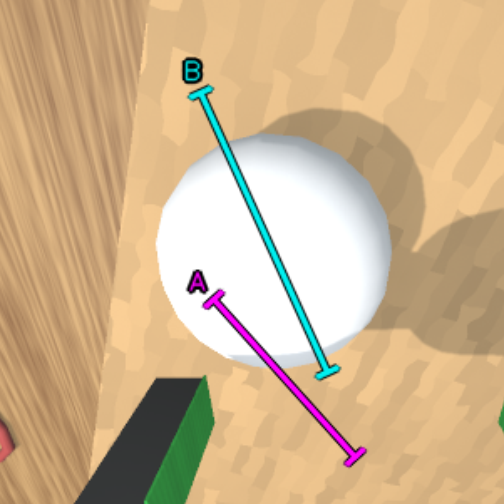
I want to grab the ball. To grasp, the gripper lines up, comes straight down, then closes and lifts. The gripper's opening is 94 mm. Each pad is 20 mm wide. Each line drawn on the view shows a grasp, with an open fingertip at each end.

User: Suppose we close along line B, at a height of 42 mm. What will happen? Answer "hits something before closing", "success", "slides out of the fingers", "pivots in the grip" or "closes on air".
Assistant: success
